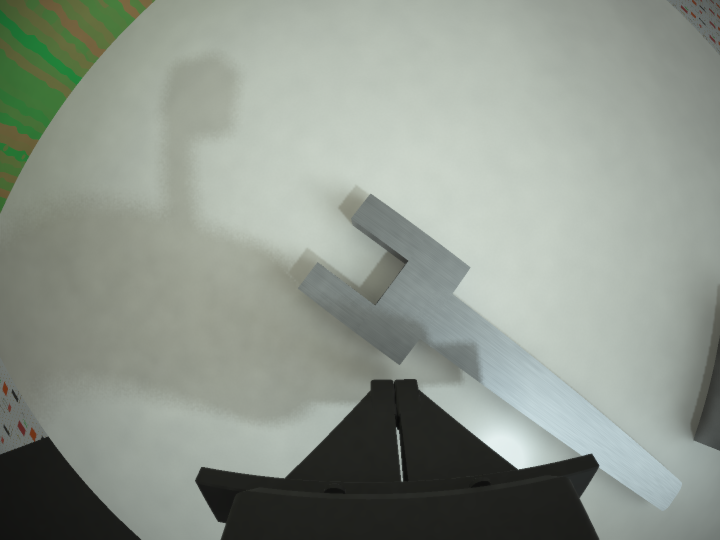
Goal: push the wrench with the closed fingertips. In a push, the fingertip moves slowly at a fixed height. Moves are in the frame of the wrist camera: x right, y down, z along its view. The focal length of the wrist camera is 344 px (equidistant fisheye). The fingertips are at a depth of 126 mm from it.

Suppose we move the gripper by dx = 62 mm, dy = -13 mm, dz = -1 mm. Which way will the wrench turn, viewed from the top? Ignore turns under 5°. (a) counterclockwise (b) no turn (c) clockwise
c

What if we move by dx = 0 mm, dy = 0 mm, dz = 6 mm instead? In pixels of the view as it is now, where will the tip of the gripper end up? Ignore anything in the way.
(392, 382)

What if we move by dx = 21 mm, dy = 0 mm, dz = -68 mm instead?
(520, 480)
